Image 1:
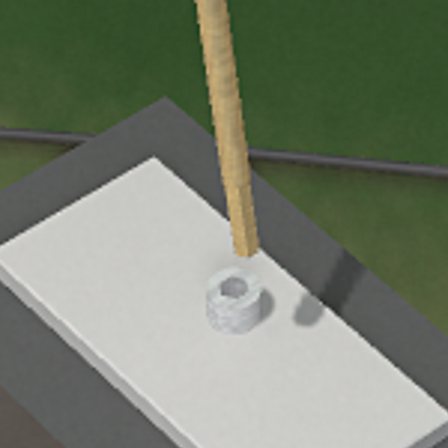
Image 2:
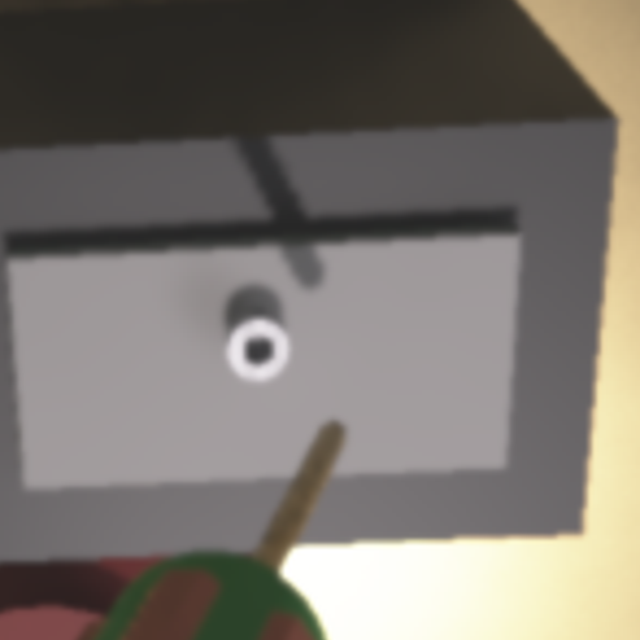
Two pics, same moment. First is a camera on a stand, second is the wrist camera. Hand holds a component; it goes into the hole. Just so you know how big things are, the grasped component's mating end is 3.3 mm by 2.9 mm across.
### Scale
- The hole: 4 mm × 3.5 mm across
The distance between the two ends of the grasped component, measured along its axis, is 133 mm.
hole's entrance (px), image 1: x=234, y=287
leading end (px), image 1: x=246, y=251
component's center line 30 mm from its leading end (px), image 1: x=215, y=30
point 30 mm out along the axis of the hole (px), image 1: x=236, y=111
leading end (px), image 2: x=333, y=433
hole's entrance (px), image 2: x=258, y=350
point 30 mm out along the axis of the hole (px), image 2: x=273, y=444
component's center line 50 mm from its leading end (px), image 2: x=242, y=613
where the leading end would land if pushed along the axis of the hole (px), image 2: x=323, y=386
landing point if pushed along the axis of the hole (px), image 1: x=244, y=338

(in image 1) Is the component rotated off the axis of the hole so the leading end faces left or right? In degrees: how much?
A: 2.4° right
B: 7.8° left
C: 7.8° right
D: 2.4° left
C

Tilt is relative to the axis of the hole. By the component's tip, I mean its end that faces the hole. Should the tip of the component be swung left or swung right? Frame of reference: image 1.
It should be swung left.

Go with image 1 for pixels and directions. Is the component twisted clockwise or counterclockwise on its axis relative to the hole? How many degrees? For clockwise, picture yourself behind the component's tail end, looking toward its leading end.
Hard to tell from this view: probably between 24.0° clockwise and 12.0° counterclockwise. I'd look again from closer, or from another side.

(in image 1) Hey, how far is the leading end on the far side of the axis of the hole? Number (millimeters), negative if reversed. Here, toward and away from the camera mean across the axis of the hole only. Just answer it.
-8.5

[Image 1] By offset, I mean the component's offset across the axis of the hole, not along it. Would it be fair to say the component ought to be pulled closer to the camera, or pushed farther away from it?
pushed

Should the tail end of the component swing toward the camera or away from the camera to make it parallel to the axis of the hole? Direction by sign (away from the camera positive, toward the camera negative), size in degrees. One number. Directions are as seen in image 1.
-11.8

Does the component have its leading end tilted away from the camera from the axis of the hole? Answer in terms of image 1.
no
